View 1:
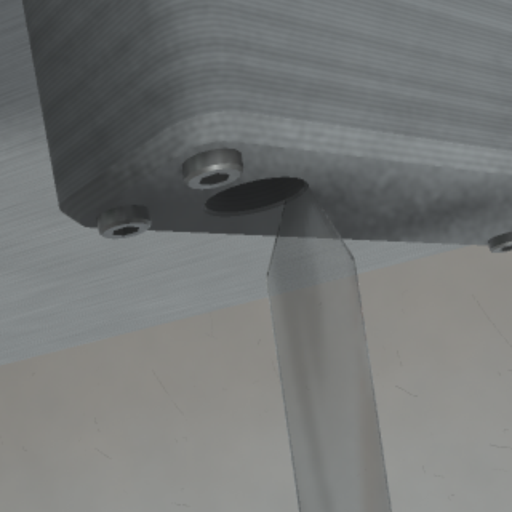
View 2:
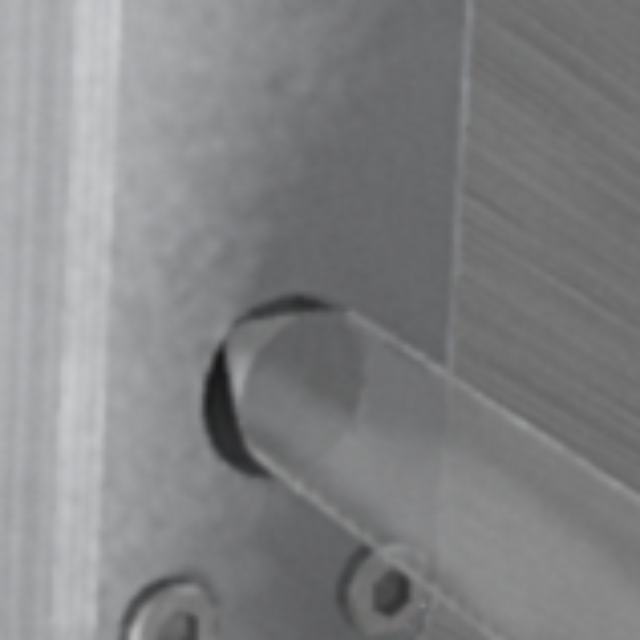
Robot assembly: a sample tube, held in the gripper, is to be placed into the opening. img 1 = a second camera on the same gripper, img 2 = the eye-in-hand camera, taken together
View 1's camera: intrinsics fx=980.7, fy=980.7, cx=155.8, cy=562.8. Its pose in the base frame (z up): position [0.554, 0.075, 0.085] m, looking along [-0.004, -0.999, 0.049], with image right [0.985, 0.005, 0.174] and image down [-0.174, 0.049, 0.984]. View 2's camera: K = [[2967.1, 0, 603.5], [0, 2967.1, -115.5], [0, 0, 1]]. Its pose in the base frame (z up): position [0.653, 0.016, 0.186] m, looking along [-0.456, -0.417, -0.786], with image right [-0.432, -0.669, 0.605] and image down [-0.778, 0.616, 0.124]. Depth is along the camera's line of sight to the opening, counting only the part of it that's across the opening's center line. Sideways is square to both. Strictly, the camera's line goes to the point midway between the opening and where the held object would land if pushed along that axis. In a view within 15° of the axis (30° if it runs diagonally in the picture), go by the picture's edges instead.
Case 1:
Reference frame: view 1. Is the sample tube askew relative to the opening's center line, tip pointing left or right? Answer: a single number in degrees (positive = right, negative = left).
1

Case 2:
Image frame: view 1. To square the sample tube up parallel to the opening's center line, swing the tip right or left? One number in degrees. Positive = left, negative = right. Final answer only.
1

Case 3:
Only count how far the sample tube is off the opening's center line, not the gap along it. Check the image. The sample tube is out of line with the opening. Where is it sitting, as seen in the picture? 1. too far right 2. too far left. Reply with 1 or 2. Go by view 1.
1

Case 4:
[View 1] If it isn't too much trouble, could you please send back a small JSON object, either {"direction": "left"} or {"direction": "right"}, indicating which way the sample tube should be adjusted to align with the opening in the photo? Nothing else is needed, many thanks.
{"direction": "left"}

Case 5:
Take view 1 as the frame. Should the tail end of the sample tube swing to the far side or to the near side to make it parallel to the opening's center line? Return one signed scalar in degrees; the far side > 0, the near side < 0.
5
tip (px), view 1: [298, 190]
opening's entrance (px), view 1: [255, 197]
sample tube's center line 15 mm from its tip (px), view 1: [320, 342]
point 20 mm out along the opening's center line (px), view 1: [289, 401]
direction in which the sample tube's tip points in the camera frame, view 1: [-0.14, -0.99, 0.03]
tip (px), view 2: [243, 341]
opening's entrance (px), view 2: [287, 389]
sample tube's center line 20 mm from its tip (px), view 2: [444, 483]
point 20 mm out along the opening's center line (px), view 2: [508, 499]
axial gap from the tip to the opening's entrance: 0.2 mm
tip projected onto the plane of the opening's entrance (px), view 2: [241, 340]
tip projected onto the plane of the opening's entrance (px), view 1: [298, 188]
